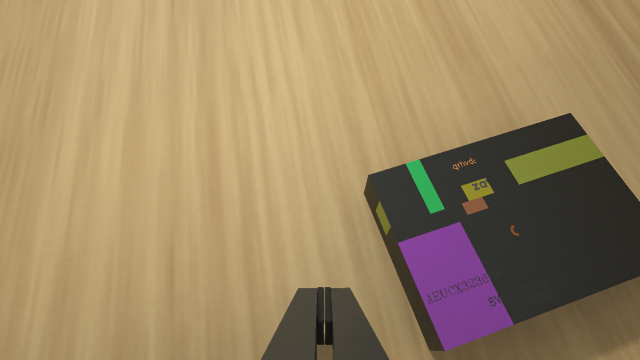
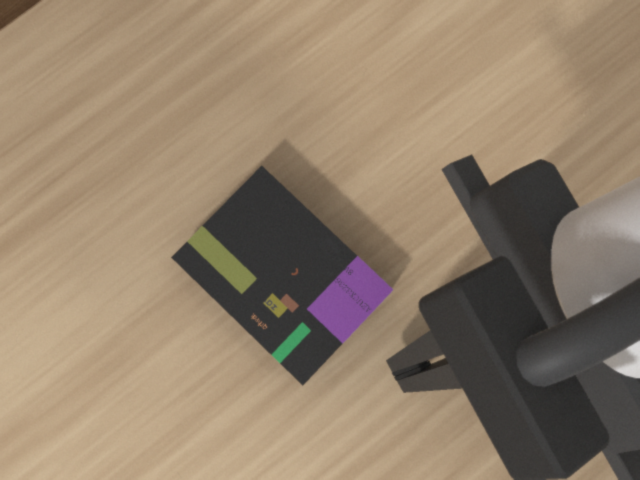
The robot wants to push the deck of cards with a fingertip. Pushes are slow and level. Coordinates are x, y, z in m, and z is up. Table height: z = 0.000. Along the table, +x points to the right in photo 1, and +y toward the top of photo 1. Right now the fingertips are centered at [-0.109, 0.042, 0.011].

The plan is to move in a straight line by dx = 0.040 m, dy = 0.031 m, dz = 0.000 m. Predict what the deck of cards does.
It slides, and turns clockwise by about 15° (seen from above).
